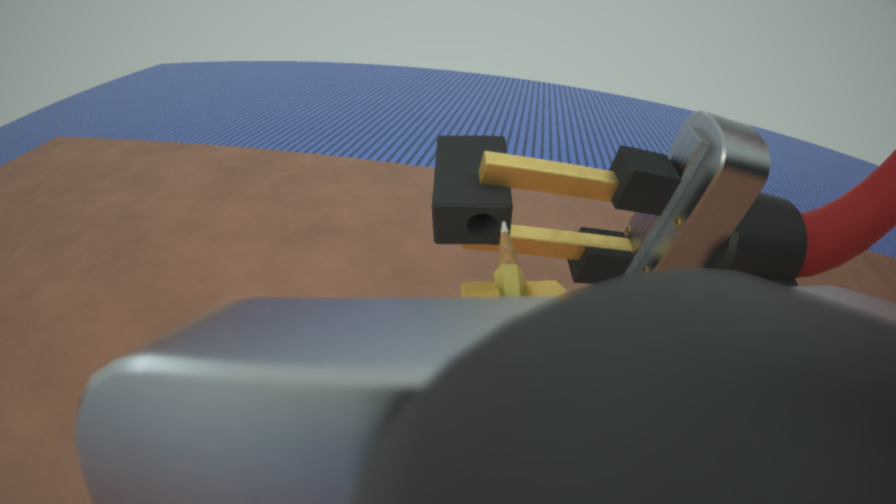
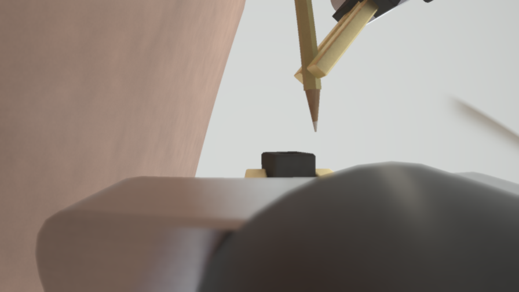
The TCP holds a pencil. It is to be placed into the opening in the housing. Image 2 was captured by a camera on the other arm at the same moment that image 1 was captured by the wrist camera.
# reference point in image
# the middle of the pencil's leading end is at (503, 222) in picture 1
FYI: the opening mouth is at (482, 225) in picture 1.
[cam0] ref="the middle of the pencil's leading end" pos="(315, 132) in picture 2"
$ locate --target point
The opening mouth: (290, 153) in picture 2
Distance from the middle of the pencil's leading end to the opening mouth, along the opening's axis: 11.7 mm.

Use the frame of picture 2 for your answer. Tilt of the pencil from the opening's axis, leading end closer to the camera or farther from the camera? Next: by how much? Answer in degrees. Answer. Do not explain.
Farther, 3°
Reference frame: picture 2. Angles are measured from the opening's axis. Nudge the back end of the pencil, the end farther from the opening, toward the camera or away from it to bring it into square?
Away from it
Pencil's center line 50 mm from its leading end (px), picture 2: (308, 44)
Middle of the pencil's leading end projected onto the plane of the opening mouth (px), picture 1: (502, 202)
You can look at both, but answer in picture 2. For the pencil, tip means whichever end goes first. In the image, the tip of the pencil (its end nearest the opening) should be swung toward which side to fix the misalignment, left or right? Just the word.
left
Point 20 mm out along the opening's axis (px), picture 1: (483, 261)
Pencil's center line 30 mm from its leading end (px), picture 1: (509, 287)
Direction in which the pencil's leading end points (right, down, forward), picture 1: [0.01, -0.78, 0.63]
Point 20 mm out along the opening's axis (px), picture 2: (289, 117)
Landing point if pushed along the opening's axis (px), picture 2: (315, 153)
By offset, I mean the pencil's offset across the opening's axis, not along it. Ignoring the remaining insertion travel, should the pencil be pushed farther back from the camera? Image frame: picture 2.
Yes.
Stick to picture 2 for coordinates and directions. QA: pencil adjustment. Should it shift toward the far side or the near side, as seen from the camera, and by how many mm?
Far side, 2.4 mm
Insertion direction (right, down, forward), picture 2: [0.01, 1.00, 0.04]
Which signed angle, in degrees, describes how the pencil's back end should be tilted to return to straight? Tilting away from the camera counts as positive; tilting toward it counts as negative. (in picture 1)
-4°
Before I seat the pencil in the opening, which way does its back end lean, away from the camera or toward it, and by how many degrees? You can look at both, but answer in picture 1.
Away from the camera, by 4 degrees.
